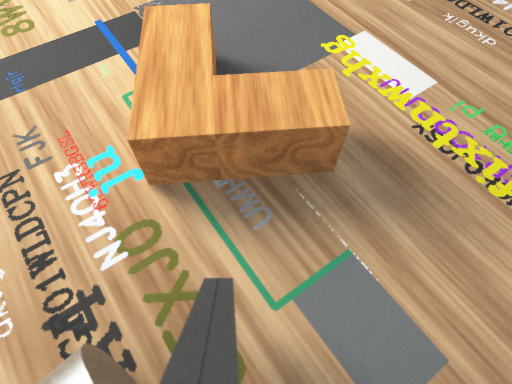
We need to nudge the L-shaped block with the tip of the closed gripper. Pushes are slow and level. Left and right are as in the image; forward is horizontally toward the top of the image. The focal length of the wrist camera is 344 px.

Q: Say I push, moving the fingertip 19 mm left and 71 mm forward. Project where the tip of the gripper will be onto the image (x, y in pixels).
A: [183, 112]

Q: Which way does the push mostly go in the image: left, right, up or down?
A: up

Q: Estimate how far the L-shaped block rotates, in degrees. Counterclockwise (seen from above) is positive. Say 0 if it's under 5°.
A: -17
